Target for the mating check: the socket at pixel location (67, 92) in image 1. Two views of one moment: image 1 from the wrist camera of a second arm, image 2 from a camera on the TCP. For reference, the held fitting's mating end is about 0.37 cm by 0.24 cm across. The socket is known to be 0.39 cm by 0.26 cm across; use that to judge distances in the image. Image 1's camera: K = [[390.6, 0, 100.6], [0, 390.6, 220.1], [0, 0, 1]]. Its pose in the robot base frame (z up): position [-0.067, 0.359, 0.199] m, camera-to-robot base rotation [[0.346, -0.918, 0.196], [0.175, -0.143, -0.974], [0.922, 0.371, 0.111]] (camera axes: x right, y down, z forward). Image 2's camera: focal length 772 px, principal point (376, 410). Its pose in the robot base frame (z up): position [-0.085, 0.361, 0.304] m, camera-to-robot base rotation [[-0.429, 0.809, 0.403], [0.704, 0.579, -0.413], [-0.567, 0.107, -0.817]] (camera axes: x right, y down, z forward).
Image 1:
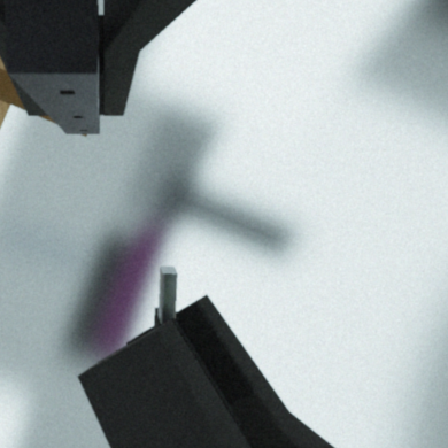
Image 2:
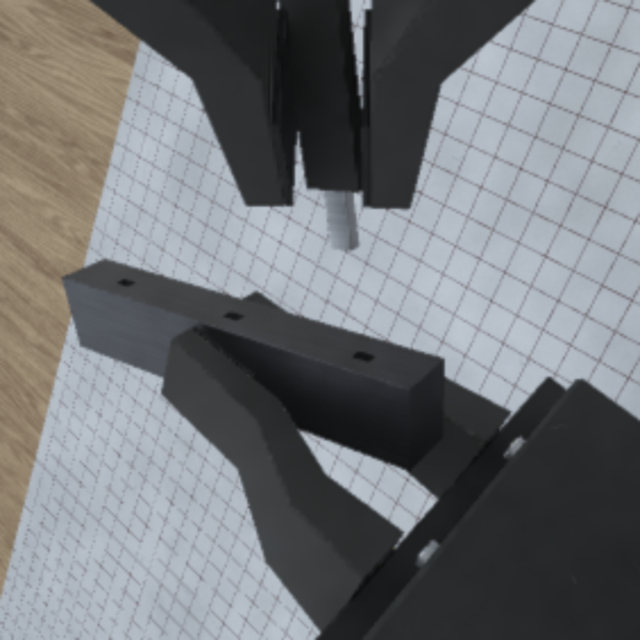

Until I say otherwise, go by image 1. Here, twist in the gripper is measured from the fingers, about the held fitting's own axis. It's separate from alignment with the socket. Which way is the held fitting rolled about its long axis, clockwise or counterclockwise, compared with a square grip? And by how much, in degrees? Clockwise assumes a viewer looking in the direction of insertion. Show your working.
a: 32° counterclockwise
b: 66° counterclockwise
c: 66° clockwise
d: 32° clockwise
Across its leading end, its midline runs from (160, 269) to (176, 269)
Square in the fingers, that would run from (161, 268) to (175, 271)
So it's rolled about 32° clockwise
=> d
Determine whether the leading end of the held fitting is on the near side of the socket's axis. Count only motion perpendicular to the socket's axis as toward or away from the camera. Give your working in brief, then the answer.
Image 1: leading end at (168, 269), socket at (67, 92)
Image 2: leading end at (345, 247), socket at (363, 356)
Let g be the gap along the axis, d the offset away from image 1's camera, and s the offset to the right in image 1
s ≈ 16.3 mm
In image 1 it looks 25.4 mm out along the axis: 0.98 g + 0.19 d - 0.02 s = 25.4
In image 2 it looks -2.0 mm across the axis (right is positive): -0.84 d - 0.54 s = -2.0
Solving: g = 27.8 mm, d = -8.1 mm
=> Yes
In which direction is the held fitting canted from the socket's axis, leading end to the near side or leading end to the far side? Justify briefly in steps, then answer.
Leading end at (168, 269)
10 mm back along its center line: (166, 329)
If it were straight, that would be at (167, 332)
The difference has a component of 2.6 px to the far side
At about 2.73 px/mm, that's 2.6 / 2.73 = 1.0 mm
Its rear end leans asin(1.0 / 10) = 6° that way, so its leading end points to the near side
=> Near side
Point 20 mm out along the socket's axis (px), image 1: (68, 212)
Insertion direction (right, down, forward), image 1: [0.00, -0.99, -0.13]
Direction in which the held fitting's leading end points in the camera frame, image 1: [0.00, -0.98, -0.22]
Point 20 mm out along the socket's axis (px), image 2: (359, 249)
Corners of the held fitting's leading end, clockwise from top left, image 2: (329, 249), (339, 243), (361, 245), (351, 251)
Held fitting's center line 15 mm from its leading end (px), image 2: (330, 134)
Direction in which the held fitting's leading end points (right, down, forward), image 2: [0.10, 0.85, 0.51]
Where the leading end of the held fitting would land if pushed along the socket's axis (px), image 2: (353, 414)
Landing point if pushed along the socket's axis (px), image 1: (173, 80)
